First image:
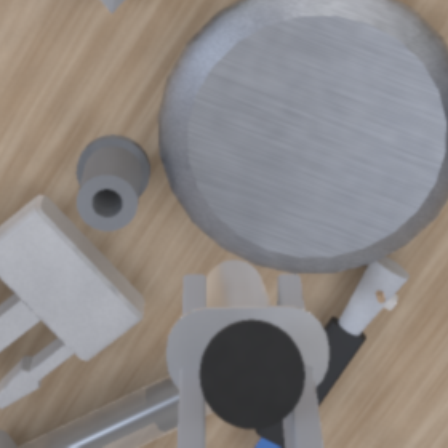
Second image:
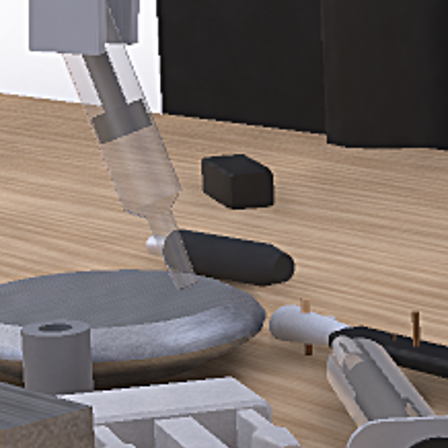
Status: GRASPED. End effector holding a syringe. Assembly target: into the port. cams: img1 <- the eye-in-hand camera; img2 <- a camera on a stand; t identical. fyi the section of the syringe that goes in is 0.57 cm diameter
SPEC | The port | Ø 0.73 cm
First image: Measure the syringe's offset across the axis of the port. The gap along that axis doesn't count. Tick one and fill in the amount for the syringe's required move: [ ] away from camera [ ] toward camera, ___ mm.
Toward camera, 15.3 mm

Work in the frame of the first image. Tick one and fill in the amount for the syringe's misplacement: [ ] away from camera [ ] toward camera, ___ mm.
Away from camera, 15.3 mm

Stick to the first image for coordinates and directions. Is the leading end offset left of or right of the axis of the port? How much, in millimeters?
Right, 30.1 mm

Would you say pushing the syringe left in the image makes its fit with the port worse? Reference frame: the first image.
No

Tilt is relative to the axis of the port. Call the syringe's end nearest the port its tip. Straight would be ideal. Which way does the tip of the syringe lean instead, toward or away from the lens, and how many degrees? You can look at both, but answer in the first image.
Away from the lens, 20°

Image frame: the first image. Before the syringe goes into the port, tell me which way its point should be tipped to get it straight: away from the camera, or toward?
Toward
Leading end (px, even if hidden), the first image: (231, 277)
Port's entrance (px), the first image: (107, 203)
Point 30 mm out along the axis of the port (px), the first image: (95, 264)
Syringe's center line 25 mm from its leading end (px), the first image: (234, 294)
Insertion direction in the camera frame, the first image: [0.00, -0.27, 0.96]
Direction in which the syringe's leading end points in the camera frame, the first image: [-0.01, 0.08, 1.00]
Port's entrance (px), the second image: (55, 327)
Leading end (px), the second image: (187, 286)
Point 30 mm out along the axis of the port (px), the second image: (46, 186)
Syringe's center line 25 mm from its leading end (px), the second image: (144, 178)
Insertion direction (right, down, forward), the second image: [0.09, 0.98, 0.16]
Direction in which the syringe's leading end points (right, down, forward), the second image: [0.36, 0.93, -0.05]
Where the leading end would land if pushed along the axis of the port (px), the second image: (188, 301)
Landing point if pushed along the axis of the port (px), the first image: (230, 270)

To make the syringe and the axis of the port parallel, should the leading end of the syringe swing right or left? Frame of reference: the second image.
Left

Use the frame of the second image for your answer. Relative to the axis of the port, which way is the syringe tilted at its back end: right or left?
Left
